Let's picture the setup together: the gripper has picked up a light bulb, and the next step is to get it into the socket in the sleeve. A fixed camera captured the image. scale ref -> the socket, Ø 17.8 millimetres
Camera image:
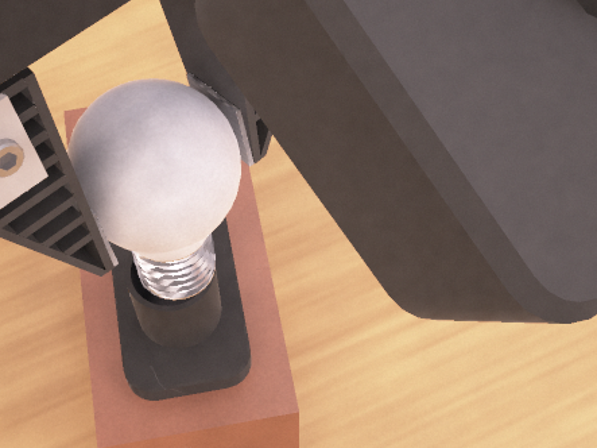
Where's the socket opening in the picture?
(169, 270)

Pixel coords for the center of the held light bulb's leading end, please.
(177, 267)

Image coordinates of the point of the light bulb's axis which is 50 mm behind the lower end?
(143, 119)

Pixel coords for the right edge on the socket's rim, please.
(208, 261)

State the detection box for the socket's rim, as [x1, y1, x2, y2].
[130, 236, 209, 305]

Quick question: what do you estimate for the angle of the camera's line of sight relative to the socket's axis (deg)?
29°

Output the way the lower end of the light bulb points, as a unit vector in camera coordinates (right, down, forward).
[0.04, 0.50, 0.87]

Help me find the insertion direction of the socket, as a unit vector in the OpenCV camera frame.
[0.03, 0.47, 0.88]

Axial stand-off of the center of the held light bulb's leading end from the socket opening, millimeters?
10 mm

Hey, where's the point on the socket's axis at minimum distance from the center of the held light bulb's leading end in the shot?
(164, 248)

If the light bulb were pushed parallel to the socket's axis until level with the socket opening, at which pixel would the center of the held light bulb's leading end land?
(182, 288)

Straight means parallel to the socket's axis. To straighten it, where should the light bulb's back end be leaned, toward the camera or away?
It should be leaned toward the camera.

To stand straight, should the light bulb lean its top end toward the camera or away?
toward

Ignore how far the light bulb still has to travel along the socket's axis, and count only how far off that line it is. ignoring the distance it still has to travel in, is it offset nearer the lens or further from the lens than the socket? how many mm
nearer the lens, 5 mm

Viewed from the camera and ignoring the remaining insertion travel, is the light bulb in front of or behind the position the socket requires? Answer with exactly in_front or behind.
in_front
